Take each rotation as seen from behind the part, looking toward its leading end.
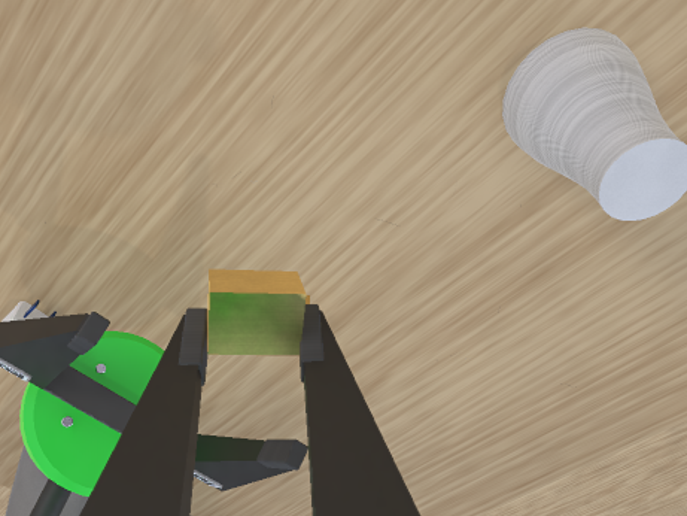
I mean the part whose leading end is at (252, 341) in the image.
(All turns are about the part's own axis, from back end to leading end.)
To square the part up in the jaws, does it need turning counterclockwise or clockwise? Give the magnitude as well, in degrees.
clockwise, 6 deg
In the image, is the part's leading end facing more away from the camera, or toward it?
away
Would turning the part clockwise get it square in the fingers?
yes
